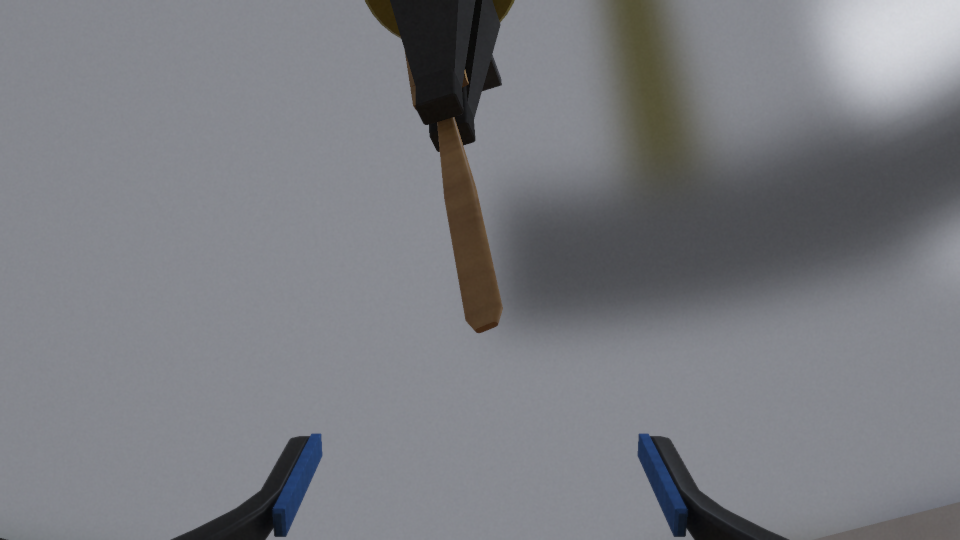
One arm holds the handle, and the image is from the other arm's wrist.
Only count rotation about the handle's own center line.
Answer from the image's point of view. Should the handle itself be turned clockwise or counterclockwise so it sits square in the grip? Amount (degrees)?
clockwise, 7°
